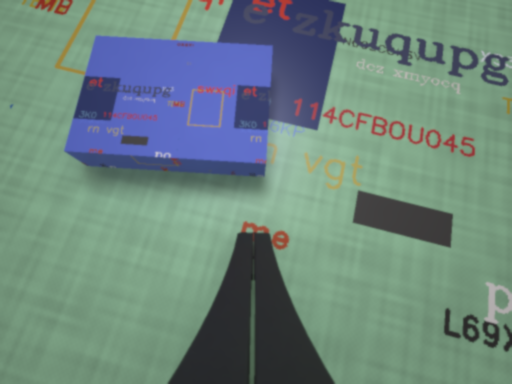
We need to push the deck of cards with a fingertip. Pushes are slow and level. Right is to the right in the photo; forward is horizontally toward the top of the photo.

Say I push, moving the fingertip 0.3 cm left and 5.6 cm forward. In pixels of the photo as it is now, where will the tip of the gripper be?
[247, 126]

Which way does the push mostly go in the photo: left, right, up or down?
up

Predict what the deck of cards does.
It slides, and turns counterclockwise by about 20° (seen from above).
